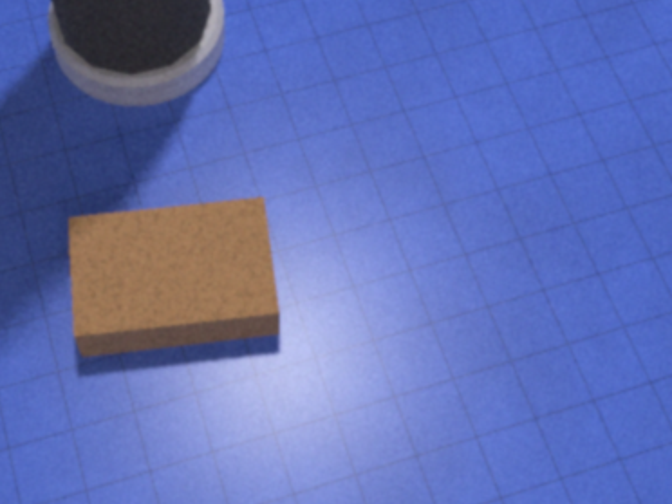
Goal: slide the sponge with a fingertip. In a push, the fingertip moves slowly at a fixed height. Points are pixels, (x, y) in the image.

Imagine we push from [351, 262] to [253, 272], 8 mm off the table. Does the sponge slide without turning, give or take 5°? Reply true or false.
true
